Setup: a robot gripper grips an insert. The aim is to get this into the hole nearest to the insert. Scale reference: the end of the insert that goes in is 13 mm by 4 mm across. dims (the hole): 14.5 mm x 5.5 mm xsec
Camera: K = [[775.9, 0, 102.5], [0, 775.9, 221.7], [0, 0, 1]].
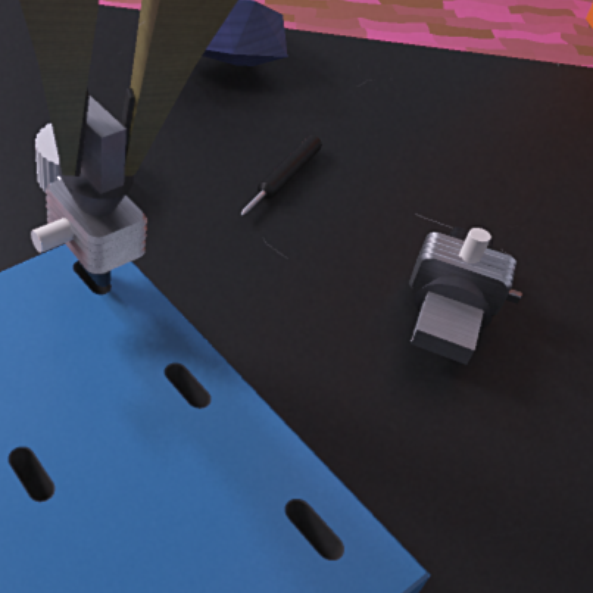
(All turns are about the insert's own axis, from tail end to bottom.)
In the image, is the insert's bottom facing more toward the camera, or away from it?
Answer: Away
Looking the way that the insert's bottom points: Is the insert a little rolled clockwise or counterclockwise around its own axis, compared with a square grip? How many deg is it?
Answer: 24° counterclockwise
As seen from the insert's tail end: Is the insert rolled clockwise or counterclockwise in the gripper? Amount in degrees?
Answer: 24° counterclockwise
